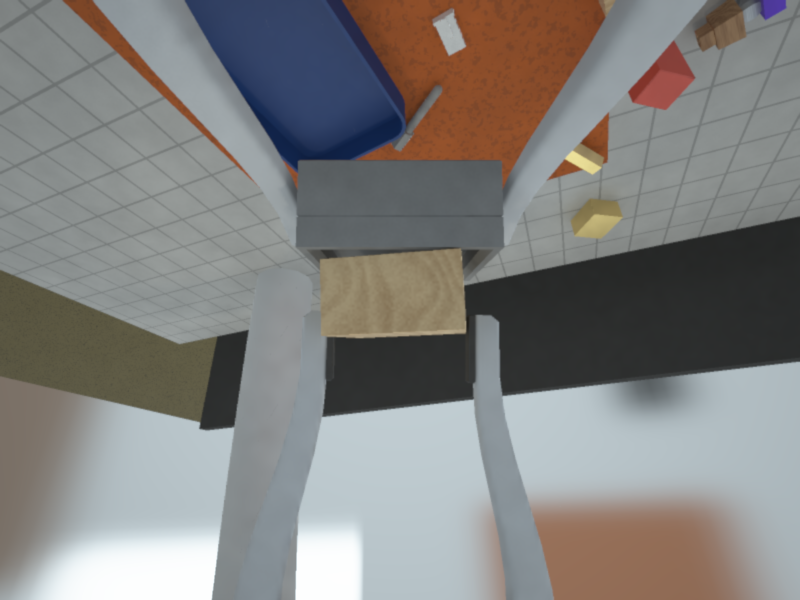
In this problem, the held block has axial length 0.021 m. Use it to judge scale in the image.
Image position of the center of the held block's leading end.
x=400, y=266

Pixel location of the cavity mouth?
x=399, y=267

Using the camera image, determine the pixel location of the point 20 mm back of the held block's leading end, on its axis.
x=402, y=331

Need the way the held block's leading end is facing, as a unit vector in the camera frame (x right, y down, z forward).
[-0.04, -0.99, 0.11]

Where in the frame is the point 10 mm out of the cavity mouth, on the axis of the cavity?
x=399, y=298

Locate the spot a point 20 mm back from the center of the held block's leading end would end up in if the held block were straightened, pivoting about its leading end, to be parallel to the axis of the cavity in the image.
x=400, y=331

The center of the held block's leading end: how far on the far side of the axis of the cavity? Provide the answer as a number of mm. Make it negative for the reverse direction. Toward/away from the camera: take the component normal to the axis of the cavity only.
-6.0

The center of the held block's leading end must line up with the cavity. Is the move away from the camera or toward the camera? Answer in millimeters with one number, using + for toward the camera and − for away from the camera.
-6.0

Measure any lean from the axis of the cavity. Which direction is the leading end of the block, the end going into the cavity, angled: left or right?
left

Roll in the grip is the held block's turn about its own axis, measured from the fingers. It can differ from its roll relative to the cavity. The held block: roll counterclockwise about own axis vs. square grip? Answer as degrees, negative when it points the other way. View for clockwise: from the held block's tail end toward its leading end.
13.4

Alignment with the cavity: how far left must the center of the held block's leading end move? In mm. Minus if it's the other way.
0.1

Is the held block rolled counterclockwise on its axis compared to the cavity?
yes

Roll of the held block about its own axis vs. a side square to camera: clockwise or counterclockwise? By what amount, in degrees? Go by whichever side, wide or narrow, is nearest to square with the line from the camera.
counterclockwise, 9.1°
